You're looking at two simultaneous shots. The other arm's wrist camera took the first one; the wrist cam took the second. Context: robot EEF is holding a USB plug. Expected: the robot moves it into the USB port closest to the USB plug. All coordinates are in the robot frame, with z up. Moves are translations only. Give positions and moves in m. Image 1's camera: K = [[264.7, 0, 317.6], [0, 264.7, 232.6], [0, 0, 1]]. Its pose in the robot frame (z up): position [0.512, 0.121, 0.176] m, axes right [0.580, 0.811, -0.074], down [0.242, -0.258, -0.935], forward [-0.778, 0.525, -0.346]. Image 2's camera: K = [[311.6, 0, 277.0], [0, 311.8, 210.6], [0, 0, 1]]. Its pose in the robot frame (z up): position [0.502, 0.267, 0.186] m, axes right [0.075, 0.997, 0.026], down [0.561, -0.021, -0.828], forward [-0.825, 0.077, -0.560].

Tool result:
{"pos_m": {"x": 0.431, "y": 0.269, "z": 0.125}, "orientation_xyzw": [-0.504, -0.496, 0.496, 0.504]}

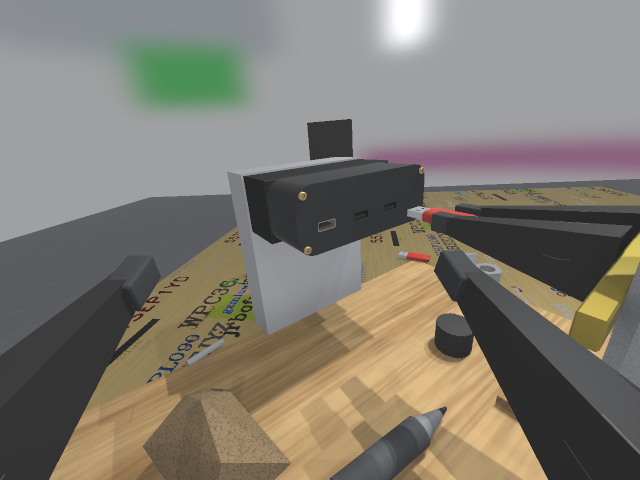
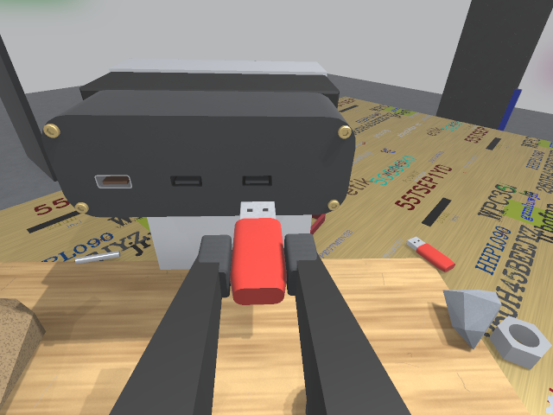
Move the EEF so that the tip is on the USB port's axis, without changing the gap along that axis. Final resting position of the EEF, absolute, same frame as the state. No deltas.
{"x": 0.431, "y": 0.269, "z": 0.125}
